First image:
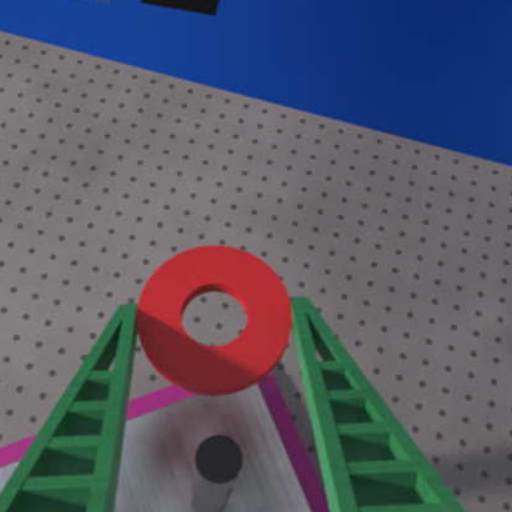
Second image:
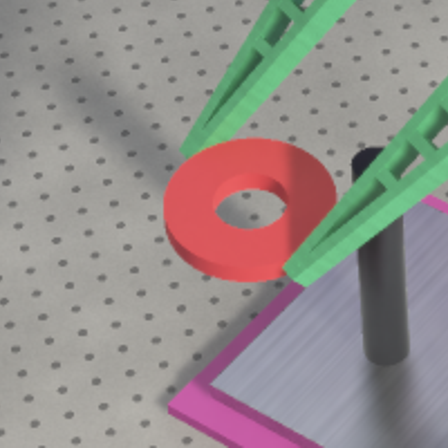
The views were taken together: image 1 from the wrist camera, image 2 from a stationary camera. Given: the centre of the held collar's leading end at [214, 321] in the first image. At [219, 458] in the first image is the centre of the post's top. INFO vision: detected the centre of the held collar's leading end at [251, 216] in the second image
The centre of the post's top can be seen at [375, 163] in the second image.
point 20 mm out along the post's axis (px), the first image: [224, 439]
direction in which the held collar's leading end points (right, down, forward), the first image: [-0.01, 0.46, 0.89]
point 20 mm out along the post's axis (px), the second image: [371, 97]
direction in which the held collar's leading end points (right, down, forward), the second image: [0.00, 0.78, 0.63]
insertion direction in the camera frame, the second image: [0.03, 0.81, 0.59]
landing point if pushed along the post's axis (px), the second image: [252, 226]
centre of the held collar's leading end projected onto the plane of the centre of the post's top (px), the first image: [214, 326]
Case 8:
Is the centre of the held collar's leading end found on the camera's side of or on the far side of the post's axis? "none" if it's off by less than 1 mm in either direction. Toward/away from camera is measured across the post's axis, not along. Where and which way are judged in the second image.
camera's side
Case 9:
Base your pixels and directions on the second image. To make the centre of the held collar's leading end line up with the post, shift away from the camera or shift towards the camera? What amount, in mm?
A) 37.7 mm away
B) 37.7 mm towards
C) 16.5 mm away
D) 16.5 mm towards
C
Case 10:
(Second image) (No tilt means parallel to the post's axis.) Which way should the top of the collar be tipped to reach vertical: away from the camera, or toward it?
away
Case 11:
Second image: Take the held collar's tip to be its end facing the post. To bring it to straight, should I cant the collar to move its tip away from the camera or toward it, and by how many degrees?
Tip toward the camera, 3°
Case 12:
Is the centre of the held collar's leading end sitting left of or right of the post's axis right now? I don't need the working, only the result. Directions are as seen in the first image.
left
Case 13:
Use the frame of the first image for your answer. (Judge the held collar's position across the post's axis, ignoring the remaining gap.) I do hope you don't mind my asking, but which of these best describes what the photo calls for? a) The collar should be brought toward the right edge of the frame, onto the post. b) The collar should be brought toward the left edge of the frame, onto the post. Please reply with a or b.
a
